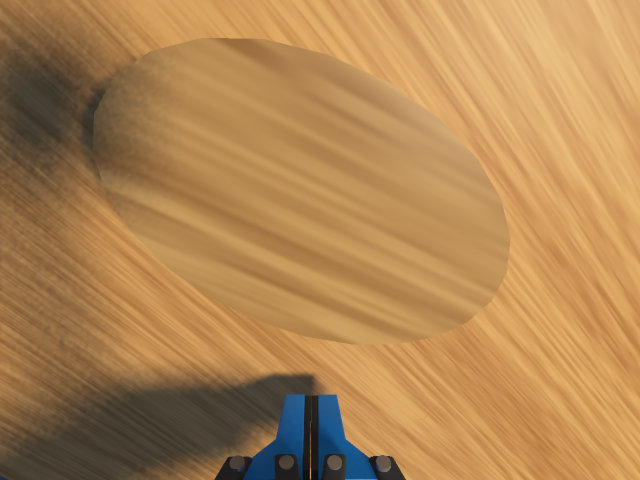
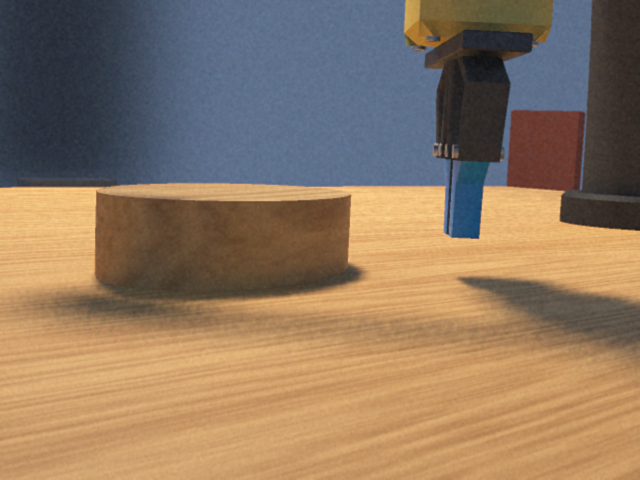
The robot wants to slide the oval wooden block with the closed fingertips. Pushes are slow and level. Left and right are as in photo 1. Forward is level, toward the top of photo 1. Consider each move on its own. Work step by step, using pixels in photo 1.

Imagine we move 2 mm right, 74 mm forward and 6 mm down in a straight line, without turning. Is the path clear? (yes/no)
Path of the gripper's tip: [311, 403] to [313, 218]
Height above the table: 15 mm to 9 mm
After 33 mm, a finger hits the oval wooden block at [351, 343].
Answer: no

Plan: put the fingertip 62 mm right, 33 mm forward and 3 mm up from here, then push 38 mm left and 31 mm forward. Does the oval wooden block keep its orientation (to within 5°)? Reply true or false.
Center of mass: [315, 201]
Path: [490, 338] to [386, 259]
The line of the push goes through the center of mass.
That leaves almost no lever to turn it.
Answer: true

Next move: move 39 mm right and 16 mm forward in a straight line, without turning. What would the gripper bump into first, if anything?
Path of the gripper's tip: [311, 403] to [416, 371]
Height above the table: 15 mm to 15 mm
Nothing is in the way.
Answer: Nothing
